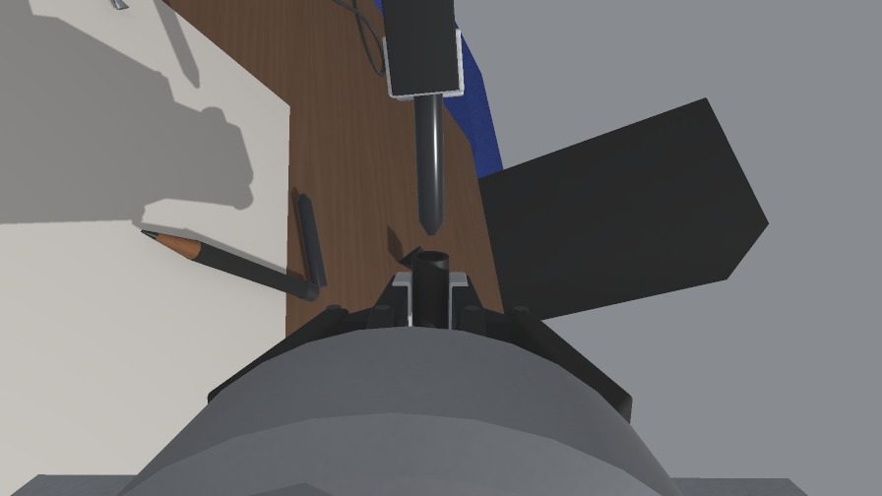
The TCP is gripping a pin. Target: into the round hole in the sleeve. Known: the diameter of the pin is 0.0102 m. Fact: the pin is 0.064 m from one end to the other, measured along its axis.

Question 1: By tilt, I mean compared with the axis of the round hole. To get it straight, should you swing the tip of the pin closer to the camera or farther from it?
closer
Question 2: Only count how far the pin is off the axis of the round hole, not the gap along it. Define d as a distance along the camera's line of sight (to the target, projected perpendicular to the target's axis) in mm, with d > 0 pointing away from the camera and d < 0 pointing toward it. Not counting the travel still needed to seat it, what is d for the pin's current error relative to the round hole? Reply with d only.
-4
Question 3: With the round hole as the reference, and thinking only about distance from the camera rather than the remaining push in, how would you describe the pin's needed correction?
Further from the camera
